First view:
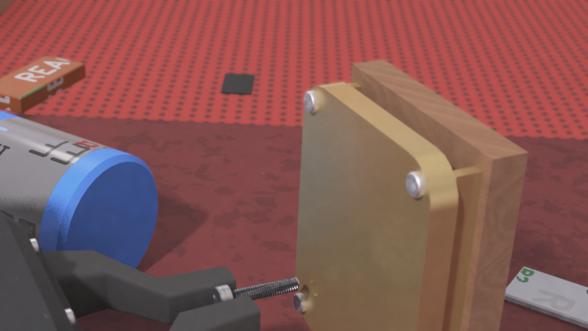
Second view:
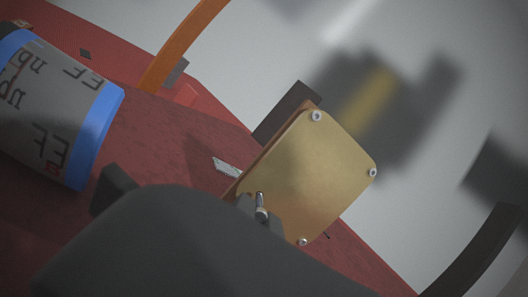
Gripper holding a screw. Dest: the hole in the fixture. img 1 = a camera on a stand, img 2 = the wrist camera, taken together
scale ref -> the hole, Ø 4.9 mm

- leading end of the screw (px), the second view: (259, 195)
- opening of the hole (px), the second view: (259, 195)
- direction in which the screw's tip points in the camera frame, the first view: [0.89, -0.14, 0.42]
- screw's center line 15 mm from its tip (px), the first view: (247, 294)

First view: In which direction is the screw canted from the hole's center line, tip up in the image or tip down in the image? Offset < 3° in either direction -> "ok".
ok
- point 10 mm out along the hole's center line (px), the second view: (259, 203)
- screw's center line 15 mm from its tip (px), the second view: (259, 208)
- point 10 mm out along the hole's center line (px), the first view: (282, 295)
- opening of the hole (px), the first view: (314, 287)

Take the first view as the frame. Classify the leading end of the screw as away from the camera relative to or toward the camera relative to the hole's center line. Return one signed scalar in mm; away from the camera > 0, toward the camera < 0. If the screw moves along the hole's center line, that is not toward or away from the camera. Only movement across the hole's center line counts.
0.1
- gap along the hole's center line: 4.8 mm
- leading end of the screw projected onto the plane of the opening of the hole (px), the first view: (312, 280)
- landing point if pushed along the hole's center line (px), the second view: (259, 191)
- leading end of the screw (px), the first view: (296, 283)
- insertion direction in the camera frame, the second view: [-0.01, -0.23, 0.97]

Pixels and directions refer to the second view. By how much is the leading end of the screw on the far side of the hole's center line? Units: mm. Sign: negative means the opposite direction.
-2.1
